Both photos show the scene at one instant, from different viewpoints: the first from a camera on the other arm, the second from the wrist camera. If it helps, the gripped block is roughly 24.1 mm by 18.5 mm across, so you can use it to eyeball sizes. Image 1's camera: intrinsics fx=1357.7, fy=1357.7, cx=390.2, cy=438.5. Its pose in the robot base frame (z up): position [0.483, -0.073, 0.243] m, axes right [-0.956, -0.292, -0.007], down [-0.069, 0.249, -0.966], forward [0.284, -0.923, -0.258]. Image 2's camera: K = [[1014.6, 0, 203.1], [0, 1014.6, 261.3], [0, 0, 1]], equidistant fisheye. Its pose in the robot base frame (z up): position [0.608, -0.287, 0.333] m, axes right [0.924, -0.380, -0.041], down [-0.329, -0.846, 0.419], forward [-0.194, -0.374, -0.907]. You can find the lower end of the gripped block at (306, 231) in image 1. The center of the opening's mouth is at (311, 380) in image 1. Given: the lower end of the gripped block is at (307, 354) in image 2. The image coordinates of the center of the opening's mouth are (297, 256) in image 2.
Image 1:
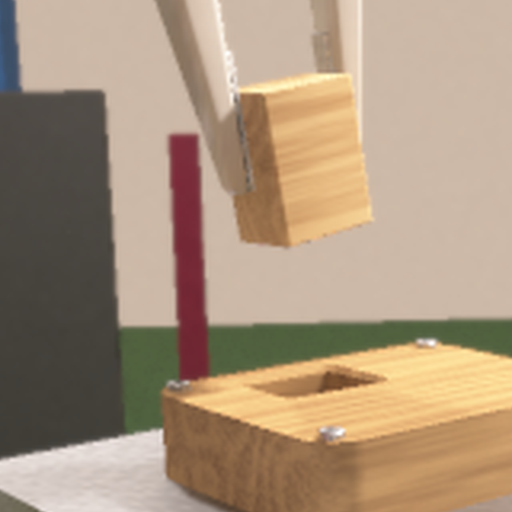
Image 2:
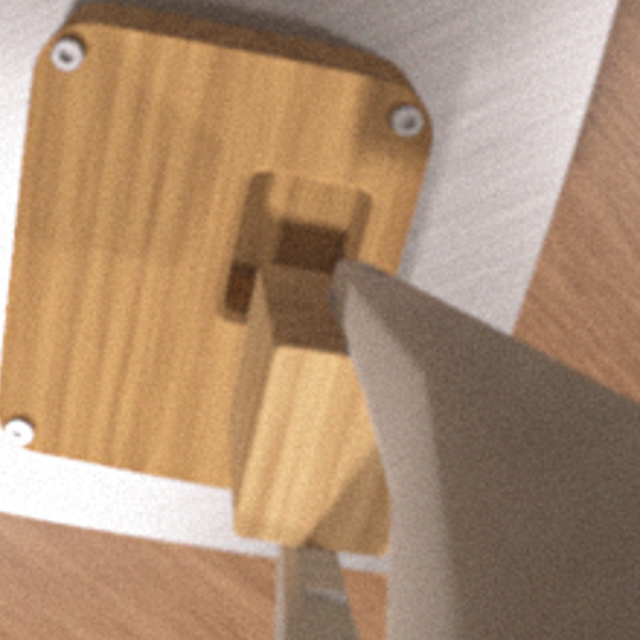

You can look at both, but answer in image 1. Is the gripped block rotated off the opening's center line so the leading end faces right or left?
Right

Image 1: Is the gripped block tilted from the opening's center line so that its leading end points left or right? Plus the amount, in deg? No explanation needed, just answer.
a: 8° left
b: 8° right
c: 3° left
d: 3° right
b

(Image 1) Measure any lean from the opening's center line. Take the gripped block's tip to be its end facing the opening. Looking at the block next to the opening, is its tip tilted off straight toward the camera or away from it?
Its tip is tilted off away from the camera.

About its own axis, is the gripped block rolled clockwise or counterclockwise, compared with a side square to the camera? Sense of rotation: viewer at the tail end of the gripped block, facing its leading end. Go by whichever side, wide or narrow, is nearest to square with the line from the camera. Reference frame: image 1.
Counterclockwise

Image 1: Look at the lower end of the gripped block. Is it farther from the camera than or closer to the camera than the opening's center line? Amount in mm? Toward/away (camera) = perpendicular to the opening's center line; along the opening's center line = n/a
0.2 mm closer
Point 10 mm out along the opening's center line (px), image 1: (310, 337)
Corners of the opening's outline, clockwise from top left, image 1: (235, 381), (329, 365), (386, 379), (290, 397)
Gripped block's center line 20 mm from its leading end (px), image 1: (291, 140)
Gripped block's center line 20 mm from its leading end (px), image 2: (323, 413)
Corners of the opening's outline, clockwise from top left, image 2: (251, 171), (377, 195), (338, 335), (220, 313)
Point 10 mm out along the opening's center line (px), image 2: (299, 282)
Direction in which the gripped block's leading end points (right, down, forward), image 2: [0.00, -0.27, 0.96]
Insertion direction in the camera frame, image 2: [0.04, -0.42, 0.91]
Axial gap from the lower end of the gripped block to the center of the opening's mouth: 33.7 mm
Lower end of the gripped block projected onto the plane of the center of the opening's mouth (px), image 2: (297, 254)
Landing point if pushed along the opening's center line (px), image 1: (310, 380)
